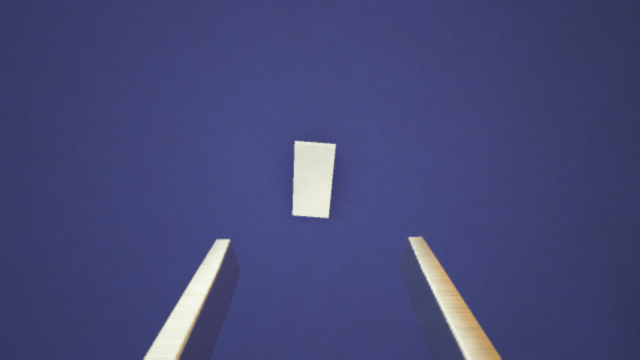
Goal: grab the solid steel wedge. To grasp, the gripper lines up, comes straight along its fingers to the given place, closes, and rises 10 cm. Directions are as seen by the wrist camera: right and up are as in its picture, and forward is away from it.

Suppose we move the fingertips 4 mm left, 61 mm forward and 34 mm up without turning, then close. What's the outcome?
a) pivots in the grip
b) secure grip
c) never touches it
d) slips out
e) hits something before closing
c
